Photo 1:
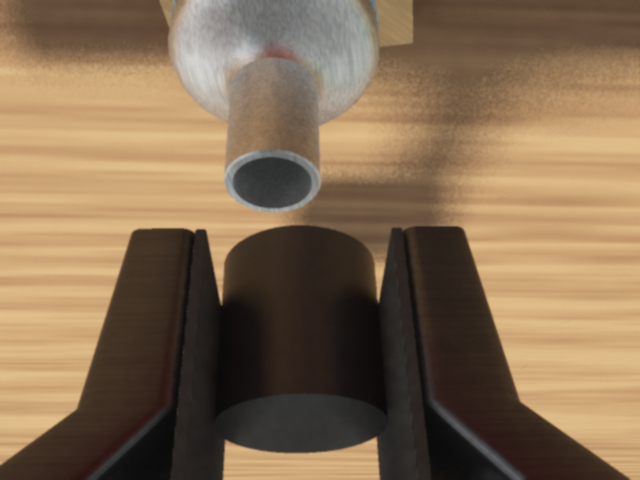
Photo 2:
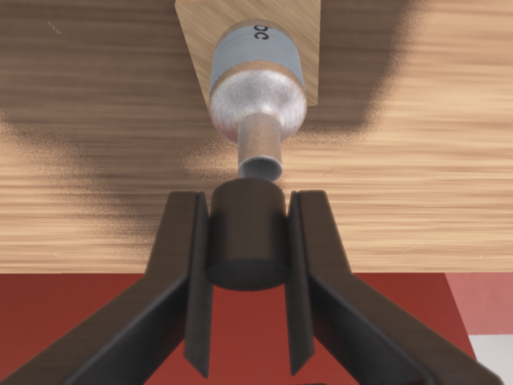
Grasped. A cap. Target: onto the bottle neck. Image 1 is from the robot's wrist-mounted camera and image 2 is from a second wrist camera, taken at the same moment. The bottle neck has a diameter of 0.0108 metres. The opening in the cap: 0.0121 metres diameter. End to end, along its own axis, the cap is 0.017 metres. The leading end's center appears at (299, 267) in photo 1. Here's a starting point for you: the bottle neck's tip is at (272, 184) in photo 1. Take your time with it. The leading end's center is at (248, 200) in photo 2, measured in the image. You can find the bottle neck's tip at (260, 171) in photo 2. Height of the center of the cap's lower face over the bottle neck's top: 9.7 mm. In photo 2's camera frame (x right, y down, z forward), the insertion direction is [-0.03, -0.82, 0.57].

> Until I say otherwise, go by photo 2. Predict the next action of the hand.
Shift the cap 3 mm right and 2 mm to the far side. Then guide it straight on.
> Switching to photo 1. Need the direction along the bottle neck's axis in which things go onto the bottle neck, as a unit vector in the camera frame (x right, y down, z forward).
[-0.03, -0.82, 0.57]
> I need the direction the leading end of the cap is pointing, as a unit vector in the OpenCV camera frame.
[-0.03, -0.83, 0.56]
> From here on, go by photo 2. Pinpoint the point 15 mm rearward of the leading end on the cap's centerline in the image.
(248, 264)
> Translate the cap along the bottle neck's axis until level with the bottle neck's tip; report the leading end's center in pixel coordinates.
(247, 165)
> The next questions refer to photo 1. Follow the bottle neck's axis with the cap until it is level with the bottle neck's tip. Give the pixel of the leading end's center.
(298, 195)
